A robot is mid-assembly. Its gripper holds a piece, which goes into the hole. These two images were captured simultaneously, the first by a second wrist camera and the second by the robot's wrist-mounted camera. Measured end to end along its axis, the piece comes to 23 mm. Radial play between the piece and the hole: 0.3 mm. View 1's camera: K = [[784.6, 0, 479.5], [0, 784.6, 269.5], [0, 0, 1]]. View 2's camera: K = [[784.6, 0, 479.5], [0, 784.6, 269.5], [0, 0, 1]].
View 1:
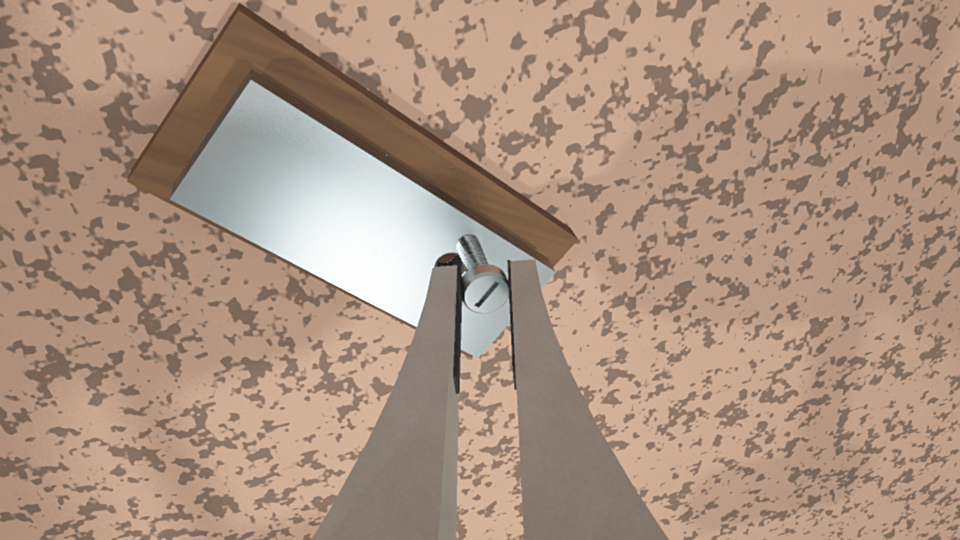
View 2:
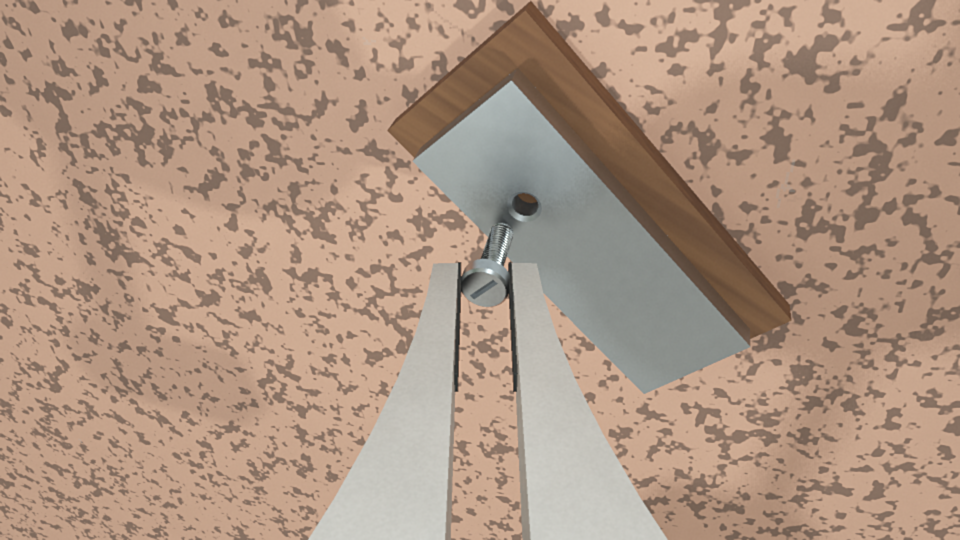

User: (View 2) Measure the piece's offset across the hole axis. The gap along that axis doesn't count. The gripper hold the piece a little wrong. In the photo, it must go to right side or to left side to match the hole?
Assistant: Right side
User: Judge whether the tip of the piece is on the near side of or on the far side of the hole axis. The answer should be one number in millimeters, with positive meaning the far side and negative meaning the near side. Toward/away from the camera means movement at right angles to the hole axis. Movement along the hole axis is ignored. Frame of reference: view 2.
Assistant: 8.1
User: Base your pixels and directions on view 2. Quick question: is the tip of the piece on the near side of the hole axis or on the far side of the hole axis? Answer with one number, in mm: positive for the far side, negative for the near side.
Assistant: 8.1
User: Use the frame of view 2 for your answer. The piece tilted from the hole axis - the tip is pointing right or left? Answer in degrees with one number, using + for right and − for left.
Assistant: -2
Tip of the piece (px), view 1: (467, 243)
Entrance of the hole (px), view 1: (450, 266)
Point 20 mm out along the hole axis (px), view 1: (467, 311)
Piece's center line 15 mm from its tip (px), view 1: (479, 275)
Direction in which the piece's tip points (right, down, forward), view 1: [-0.20, -0.53, 0.82]
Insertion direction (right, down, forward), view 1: [-0.23, -0.53, 0.81]
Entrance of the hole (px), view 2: (524, 206)
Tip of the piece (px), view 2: (502, 232)
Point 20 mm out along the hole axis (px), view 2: (507, 254)
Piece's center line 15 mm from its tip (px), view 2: (490, 268)
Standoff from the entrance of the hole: 1.9 mm
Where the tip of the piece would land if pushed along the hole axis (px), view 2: (503, 227)
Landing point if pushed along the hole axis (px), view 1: (466, 239)
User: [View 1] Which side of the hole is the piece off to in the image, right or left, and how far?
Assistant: Right, 6.4 mm
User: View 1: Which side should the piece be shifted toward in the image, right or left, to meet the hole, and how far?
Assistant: Left, 6.4 mm
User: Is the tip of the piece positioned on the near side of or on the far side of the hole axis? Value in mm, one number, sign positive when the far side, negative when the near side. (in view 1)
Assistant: -5.9
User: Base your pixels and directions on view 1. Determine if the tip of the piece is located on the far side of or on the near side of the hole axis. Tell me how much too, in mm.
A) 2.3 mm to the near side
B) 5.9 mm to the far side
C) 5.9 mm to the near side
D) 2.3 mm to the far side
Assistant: C
